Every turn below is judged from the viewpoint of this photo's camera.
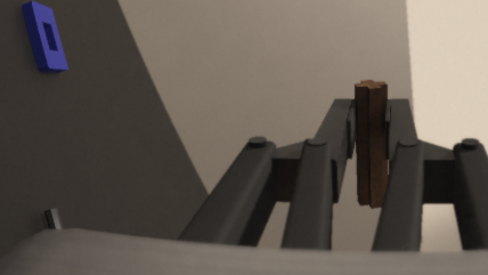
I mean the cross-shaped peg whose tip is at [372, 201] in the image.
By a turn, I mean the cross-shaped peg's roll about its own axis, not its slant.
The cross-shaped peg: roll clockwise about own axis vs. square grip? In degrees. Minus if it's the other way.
-19
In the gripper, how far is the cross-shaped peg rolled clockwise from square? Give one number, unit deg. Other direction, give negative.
-19
